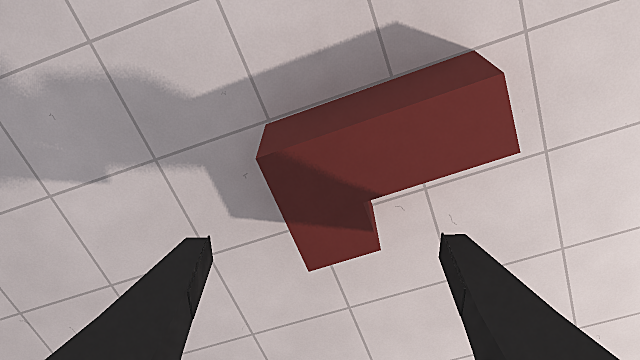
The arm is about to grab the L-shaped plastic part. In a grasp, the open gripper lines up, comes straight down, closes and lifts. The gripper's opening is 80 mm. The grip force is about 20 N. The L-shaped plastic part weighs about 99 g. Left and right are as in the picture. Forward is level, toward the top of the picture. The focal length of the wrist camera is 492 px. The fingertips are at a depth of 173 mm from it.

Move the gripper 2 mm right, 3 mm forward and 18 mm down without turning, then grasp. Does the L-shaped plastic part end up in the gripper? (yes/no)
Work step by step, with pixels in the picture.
Open fingertips: (224, 214) and (434, 211)
Their height above the table: 28 mm
Way in: clear.
The fingers overlap it by 6 mm from their tips.
Width at the pads: 34 mm
Once gripped, the pads press on it about 15° from head-on.
Weight: about 99 g
Center of mass: (371, 154), 27 mm horizontally from the middle of where it's gripped
The pads can hold that.
Answer: yes
